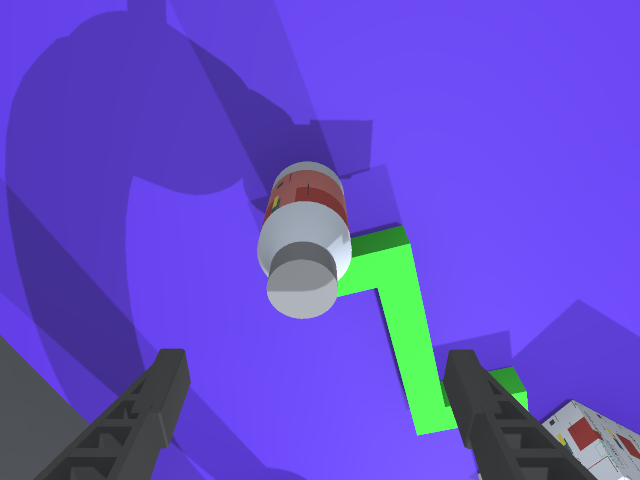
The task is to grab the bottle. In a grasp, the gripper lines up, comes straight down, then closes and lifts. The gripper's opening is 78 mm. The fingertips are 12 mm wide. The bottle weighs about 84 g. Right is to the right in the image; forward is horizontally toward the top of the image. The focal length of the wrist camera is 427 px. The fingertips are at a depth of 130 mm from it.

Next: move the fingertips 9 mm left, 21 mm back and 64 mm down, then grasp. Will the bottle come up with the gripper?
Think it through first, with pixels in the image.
Open fingertips: (213, 297) and (383, 297)
Their height above the table: 75 mm
Way in: clear.
The fingers overlap it by 22 mm from their tips.
They meet a corner or a slope.
That's too steep for friction to hold.
Answer: No.

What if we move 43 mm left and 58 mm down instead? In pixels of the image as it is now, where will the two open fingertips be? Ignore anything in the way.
(123, 265) and (307, 266)

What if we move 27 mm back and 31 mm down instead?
(219, 358) and (415, 358)

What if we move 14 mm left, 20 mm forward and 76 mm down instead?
(196, 204) and (374, 205)
